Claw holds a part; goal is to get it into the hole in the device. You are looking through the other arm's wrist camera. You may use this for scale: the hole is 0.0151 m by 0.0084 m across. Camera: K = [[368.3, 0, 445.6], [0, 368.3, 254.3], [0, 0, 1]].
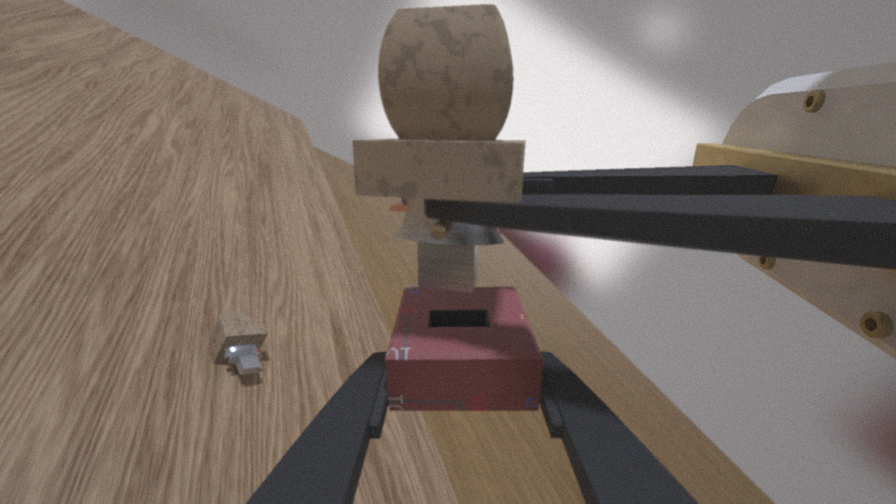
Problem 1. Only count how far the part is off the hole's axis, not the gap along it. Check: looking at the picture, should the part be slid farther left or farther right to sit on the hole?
Farther right

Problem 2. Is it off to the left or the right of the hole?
left

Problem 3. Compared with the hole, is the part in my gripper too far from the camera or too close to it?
It's too far from the camera.

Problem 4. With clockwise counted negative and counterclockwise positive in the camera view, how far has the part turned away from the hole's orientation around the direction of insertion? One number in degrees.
-11°

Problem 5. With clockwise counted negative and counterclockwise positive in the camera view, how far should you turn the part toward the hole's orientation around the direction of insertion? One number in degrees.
+11°

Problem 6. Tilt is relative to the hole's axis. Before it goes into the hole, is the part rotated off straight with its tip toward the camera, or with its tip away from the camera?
It's rotated with its tip toward the camera.

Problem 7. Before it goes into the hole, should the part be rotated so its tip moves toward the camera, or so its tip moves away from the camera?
It should be rotated so its tip moves away from the camera.
